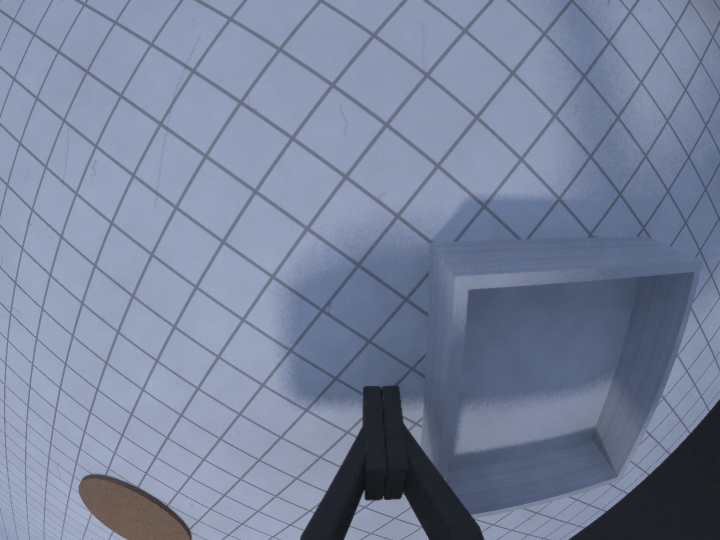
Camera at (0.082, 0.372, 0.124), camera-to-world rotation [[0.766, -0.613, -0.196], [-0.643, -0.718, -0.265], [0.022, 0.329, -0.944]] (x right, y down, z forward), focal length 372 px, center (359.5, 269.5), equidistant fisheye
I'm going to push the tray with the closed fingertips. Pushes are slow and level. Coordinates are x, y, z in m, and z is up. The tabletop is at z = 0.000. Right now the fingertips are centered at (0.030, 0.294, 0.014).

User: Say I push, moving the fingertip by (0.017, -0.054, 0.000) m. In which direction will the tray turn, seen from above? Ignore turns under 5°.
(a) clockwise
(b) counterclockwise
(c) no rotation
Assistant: b
